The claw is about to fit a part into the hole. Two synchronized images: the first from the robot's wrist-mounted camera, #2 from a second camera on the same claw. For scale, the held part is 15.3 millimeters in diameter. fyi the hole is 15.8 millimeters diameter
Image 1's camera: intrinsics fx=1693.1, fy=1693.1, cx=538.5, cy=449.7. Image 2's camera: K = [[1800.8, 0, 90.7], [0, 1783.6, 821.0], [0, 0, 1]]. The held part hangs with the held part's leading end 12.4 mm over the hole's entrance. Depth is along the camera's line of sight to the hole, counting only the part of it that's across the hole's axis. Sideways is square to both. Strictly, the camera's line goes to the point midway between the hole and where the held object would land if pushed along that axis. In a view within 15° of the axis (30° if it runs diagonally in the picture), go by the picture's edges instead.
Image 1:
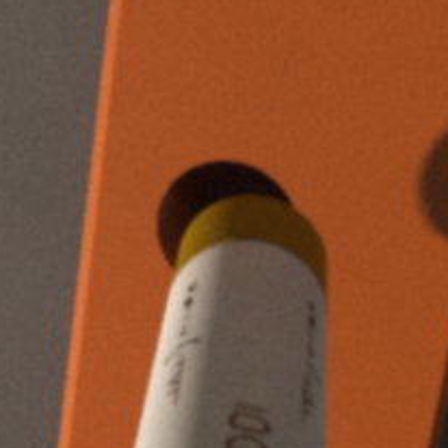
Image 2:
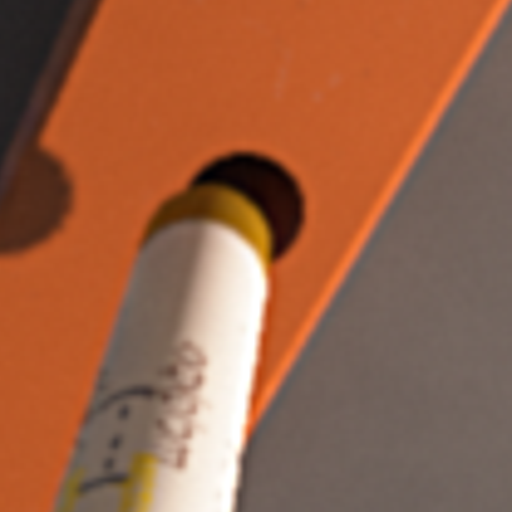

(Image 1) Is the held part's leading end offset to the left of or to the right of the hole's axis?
right
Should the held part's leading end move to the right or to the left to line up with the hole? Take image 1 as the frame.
left
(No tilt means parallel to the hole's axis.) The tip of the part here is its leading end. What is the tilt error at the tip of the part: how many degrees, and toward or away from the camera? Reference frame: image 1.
2.2° toward the camera
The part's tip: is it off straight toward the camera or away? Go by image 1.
Toward, by 2.2°.
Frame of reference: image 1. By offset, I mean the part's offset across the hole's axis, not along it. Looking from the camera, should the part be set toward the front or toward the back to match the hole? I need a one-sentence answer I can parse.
It should be set toward the back.
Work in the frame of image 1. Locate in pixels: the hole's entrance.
(228, 230)
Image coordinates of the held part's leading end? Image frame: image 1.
(254, 261)
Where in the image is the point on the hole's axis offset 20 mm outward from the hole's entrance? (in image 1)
(201, 284)
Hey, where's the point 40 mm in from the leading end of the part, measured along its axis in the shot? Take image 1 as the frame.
(234, 436)
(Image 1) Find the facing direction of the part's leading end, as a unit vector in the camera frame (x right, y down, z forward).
[-0.11, -0.46, 0.88]
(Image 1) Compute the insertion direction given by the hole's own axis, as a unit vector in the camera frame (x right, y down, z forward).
[-0.03, -0.39, 0.92]
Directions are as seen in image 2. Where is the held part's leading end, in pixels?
(206, 246)
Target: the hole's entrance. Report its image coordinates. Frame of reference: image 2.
(242, 212)
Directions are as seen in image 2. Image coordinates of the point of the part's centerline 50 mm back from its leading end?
(165, 416)
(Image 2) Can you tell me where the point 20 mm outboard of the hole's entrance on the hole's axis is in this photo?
(240, 283)
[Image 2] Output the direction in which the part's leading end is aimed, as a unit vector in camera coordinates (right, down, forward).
[0.13, -0.59, 0.79]
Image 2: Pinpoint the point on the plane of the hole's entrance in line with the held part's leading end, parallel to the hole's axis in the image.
(209, 204)
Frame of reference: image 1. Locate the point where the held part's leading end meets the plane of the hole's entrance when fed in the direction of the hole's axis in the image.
(267, 229)
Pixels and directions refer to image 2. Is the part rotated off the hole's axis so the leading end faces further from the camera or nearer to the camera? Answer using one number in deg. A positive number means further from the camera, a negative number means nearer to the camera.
+5.4
